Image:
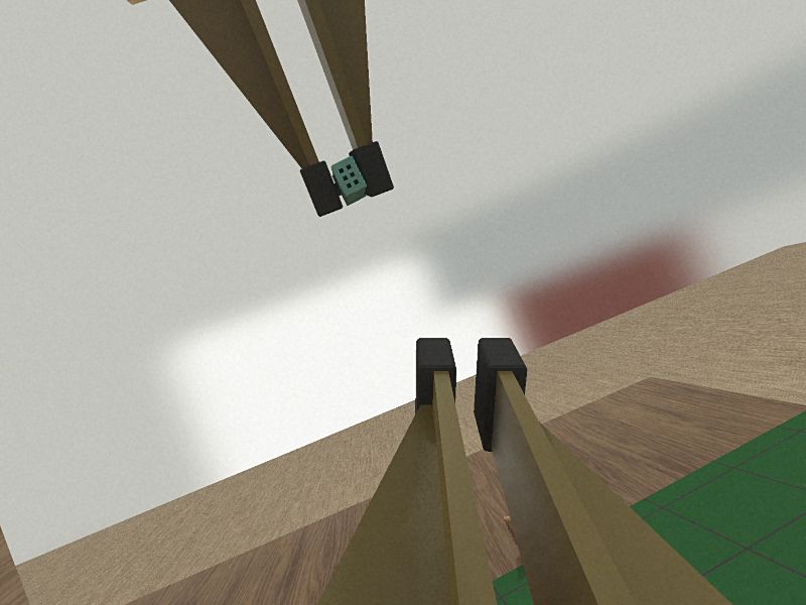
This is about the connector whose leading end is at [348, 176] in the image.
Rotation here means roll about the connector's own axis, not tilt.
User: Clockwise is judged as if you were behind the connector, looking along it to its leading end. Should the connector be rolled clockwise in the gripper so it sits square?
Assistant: No
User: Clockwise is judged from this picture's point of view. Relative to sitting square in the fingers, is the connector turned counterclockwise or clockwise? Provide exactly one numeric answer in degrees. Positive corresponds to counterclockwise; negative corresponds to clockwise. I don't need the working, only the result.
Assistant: +6
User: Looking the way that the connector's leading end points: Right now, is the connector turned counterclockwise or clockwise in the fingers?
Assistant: Clockwise
